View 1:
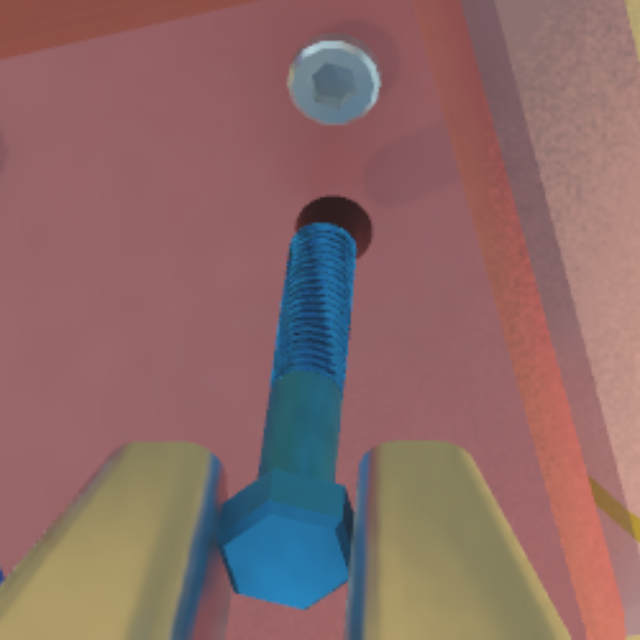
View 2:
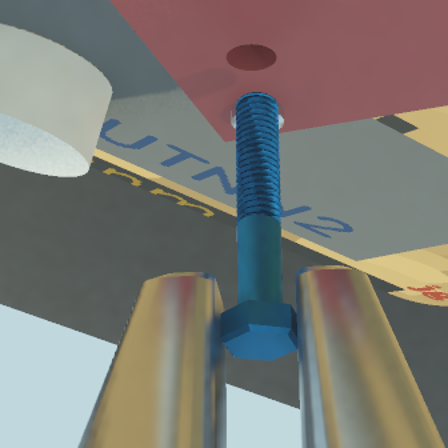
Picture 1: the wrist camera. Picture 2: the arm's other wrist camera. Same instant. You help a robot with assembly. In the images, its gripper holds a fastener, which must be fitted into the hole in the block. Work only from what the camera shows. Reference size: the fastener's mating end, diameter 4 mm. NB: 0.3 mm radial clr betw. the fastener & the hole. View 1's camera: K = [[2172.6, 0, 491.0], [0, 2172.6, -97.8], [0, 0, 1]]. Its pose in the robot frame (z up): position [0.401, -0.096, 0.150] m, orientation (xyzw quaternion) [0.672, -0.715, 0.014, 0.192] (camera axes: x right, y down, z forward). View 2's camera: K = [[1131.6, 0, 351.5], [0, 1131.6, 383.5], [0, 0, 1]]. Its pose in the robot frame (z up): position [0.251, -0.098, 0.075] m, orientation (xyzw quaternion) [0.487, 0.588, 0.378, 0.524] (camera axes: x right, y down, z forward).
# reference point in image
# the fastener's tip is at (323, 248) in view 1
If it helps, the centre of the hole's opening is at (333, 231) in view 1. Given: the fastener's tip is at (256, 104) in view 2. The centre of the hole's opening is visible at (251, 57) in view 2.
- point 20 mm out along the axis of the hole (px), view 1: (305, 413)
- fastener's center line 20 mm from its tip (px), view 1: (294, 493)
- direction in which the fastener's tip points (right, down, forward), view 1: [0.00, -0.46, 0.89]
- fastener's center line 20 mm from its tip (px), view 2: (260, 296)
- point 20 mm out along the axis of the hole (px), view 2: (258, 261)
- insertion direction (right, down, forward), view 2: [-0.05, -0.97, 0.24]
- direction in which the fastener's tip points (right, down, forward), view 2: [-0.05, -0.92, 0.39]
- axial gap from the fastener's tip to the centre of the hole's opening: 4 mm
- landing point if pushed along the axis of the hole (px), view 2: (255, 63)
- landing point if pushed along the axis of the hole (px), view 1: (328, 215)
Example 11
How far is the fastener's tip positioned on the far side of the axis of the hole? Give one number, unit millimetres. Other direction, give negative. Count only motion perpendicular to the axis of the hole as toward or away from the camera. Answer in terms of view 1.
-1
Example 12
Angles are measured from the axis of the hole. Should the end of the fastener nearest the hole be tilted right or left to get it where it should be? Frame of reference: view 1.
right
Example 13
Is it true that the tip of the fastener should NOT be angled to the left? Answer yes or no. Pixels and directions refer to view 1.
yes
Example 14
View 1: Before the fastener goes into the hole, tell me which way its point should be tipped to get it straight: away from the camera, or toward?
Away
